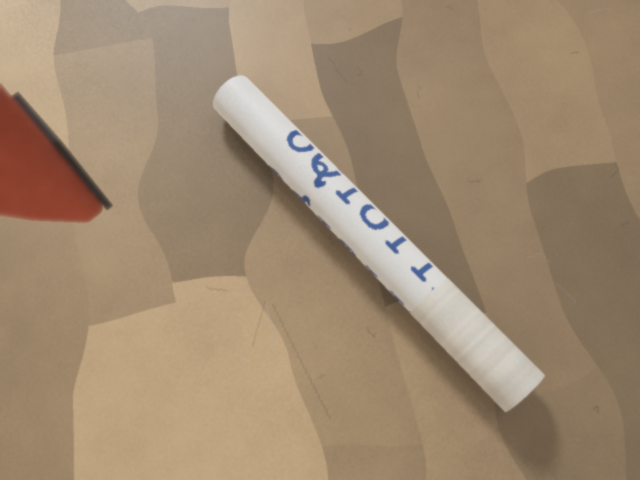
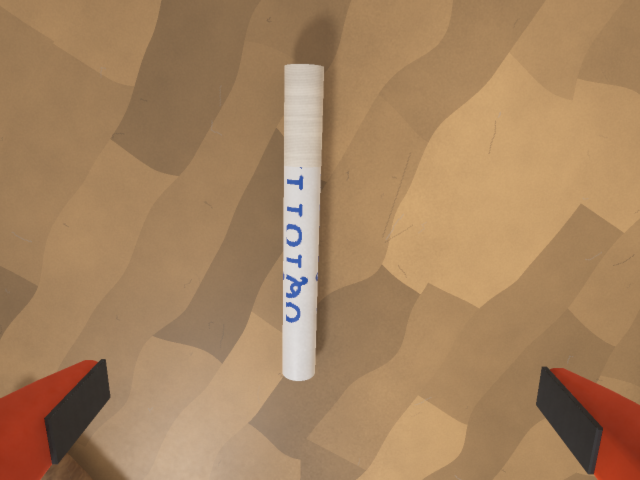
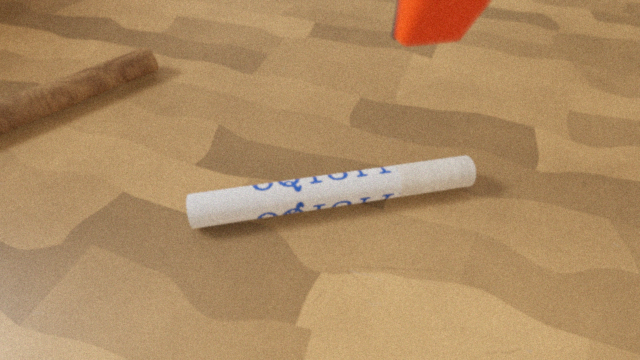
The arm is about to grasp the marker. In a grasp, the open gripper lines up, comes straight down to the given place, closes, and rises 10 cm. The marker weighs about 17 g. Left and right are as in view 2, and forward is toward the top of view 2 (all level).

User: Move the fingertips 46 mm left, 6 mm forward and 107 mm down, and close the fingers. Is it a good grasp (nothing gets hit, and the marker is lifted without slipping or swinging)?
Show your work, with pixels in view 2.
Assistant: Open fingertips: (119, 234) and (328, 237)
Their height above the table: 7 mm
Way in: clear.
The fingers overlap it by 9 mm from their tips.
Width at the pads: 15 mm
Once gripped, the pads press on it head-on.
Weight: about 17 g
Center of mass: (301, 232), 2 mm horizontally from the middle of where it's gripped
The pads can hold that.
Answer: Yes.

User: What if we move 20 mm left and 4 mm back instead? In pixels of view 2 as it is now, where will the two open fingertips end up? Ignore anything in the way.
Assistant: (23, 392) and (446, 399)

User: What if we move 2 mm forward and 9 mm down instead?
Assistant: (125, 351) and (522, 358)

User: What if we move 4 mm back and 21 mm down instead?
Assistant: (147, 349) and (499, 355)

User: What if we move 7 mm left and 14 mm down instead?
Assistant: (108, 347) and (485, 353)
